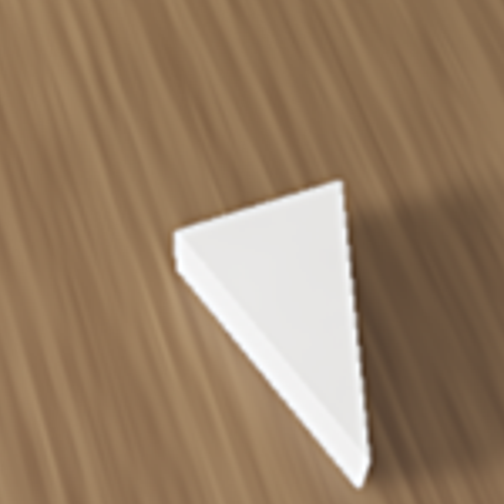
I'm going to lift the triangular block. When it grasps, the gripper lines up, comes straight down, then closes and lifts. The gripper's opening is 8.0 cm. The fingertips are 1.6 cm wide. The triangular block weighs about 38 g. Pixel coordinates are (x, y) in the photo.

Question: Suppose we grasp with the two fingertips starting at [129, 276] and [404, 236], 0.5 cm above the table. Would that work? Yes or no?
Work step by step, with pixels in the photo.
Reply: Way in: clear.
The fingers overlap it by 1.8 cm from their tips.
Width at the pads: 4.6 cm
Once gripped, the pads press on it about 5° from head-on.
Weight: about 38 g
Center of mass: [290, 303], 2.0 cm horizontally from the middle of where it's gripped
The pads can hold that.
Answer: Yes
